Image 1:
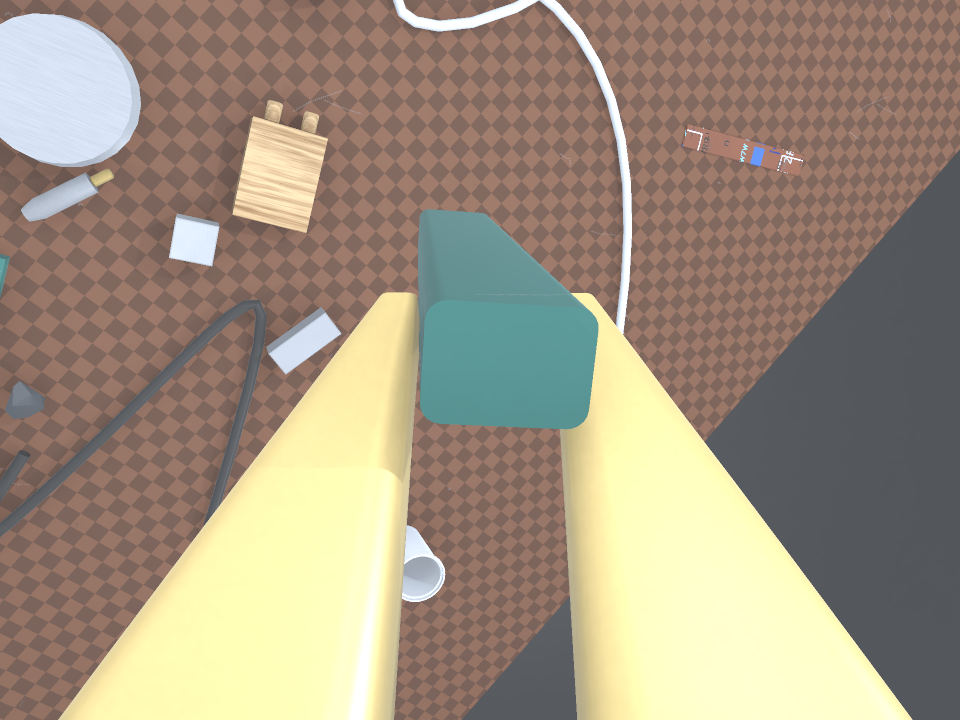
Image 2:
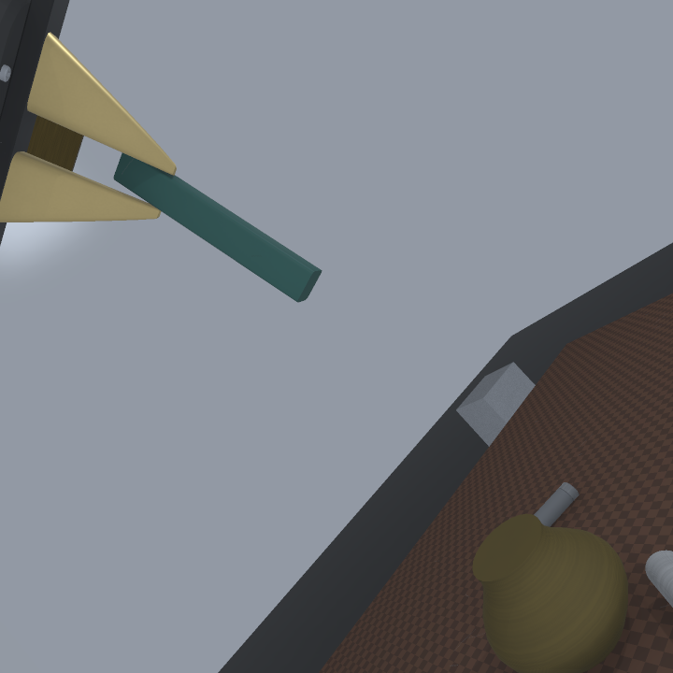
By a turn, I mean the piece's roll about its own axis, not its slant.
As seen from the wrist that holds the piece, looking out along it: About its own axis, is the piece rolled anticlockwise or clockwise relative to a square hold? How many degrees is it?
Clockwise, 4 deg
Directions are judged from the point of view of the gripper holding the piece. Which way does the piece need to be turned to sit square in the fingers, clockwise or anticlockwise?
Anticlockwise
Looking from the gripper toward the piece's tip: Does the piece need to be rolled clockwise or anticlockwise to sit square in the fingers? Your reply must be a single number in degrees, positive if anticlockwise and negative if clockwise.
+4
